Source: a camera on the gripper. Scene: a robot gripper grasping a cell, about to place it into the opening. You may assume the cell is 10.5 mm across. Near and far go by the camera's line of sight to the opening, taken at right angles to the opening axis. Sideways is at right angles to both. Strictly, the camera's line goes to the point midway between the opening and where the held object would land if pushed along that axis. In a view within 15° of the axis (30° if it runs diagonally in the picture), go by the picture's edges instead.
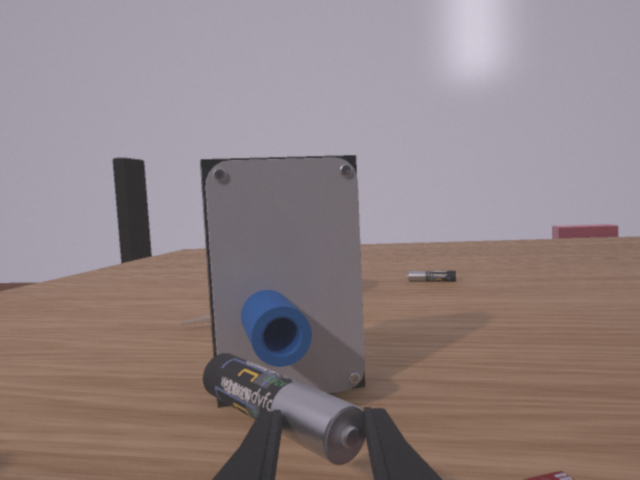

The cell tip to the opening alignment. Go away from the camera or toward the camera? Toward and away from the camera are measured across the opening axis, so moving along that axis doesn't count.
Away

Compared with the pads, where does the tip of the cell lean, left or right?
Left

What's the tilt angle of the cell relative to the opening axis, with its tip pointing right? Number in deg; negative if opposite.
-24

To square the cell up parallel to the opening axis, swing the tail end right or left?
Left

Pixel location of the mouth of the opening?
(282, 336)

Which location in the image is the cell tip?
(221, 374)

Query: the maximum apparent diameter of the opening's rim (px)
37 px

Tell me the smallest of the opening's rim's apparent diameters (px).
35 px

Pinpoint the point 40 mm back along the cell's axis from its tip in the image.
(332, 428)

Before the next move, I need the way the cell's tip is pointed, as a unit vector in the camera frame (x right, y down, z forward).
[-0.64, -0.05, 0.76]

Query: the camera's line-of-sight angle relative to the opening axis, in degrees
18°

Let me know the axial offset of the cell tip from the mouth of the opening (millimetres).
48 mm

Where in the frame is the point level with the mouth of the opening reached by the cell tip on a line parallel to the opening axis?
(212, 327)

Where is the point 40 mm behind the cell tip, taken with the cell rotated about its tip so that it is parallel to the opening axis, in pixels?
(237, 452)

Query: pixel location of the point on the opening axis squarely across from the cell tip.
(315, 384)
